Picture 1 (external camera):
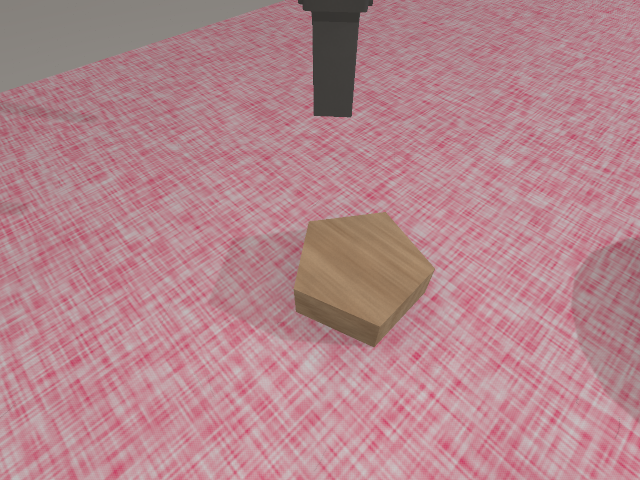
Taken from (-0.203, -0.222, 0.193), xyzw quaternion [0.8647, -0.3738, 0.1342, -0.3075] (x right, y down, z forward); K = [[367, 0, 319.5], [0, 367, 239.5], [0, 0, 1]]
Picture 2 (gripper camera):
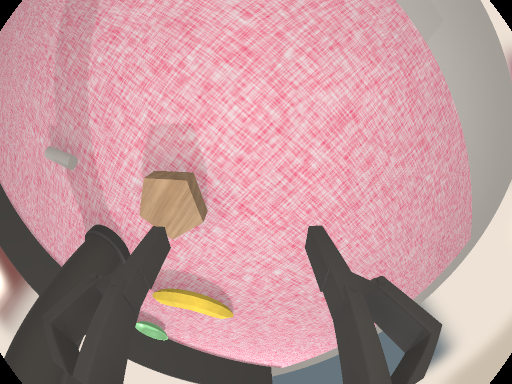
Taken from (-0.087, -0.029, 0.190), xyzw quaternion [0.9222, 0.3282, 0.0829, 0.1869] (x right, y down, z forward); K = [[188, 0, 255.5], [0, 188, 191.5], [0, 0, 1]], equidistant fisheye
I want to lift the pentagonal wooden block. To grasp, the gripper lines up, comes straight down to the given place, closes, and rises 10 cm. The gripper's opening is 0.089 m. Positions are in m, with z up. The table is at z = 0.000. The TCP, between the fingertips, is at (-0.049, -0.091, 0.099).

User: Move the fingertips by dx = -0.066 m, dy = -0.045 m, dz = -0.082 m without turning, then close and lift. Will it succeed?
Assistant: Yes

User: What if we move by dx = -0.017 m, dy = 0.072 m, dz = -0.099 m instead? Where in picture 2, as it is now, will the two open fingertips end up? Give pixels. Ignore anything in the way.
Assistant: (228, 120) and (315, 121)

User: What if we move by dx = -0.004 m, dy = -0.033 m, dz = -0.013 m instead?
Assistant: (154, 248) and (265, 252)
